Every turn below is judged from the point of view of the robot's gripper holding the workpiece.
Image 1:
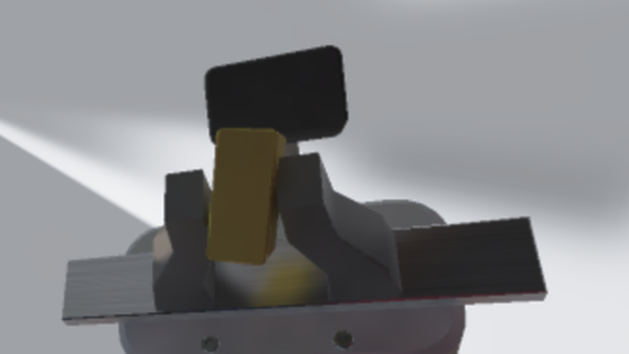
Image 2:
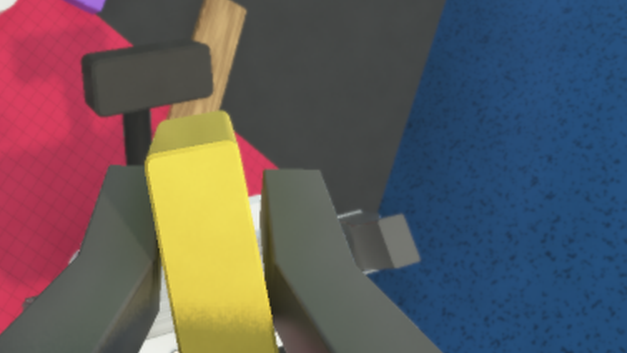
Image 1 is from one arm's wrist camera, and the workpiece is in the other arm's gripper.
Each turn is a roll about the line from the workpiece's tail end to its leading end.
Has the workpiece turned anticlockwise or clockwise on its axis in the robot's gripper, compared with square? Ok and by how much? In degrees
Anticlockwise, 11°
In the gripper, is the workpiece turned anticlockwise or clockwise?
Anticlockwise
